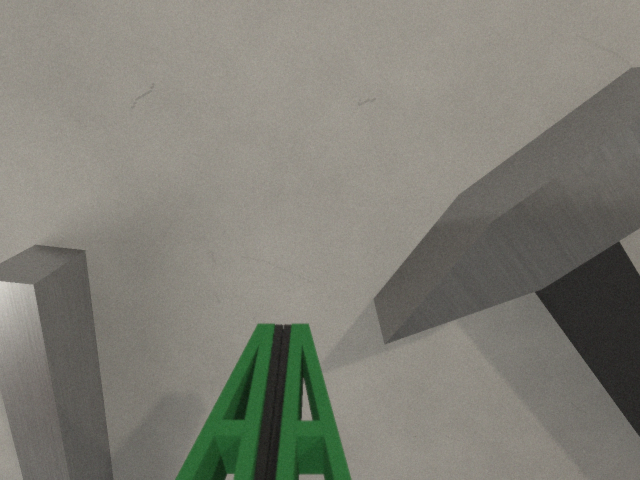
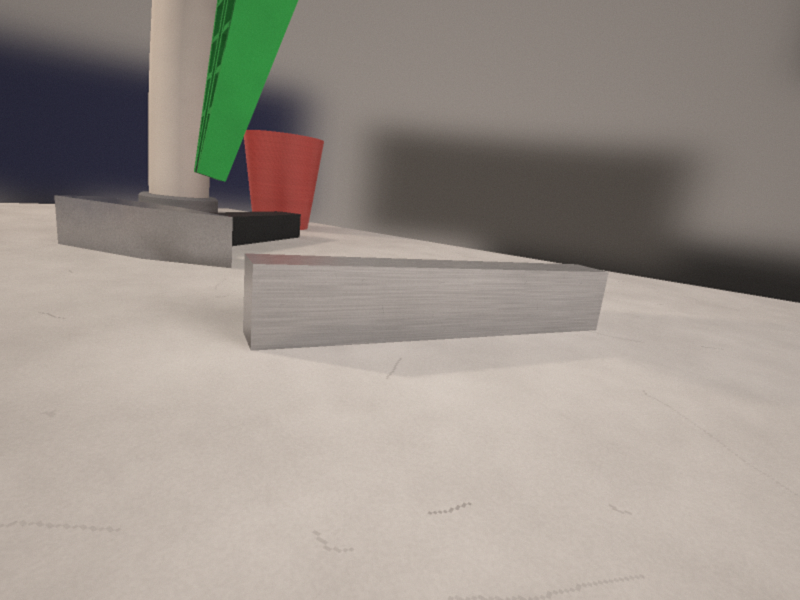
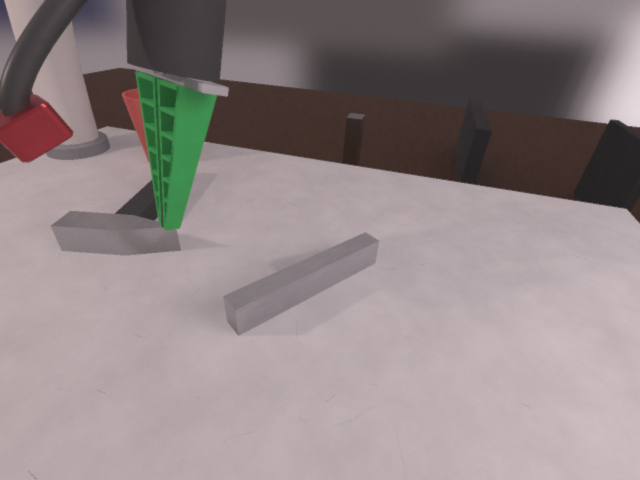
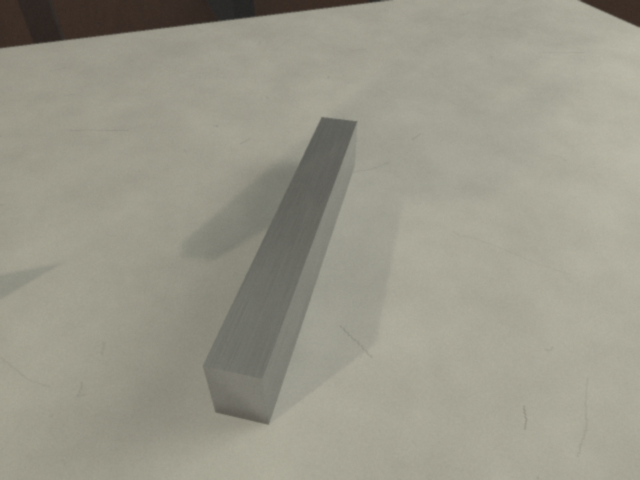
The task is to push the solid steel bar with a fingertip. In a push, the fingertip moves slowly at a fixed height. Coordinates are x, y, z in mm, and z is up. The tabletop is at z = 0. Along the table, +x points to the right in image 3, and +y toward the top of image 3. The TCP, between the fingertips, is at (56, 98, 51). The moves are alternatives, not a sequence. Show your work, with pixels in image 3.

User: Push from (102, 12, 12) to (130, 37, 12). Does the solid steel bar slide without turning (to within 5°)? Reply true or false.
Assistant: Center of mass: (310, 277)
Path: (201, 336) to (246, 313)
The line of the push goes through the center of mass.
That leaves almost no lever to turn it.
Answer: true

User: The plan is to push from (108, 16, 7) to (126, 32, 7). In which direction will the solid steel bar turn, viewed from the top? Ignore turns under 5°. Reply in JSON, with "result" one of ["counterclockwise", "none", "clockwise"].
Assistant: Center of mass: (310, 277)
Path: (213, 337) to (240, 322)
Looking along the push, its line passes 1 mm right of the center of mass.
That leaves almost no lever to turn it.
Answer: {"result": "none"}

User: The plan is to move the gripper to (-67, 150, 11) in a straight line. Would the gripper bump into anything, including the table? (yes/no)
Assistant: Path of the gripper's tip: (169, 226) to (76, 228)
Height above the table: 51 mm to 11 mm
After 69 mm, a finger hits the hammer at (126, 227).
Answer: yes
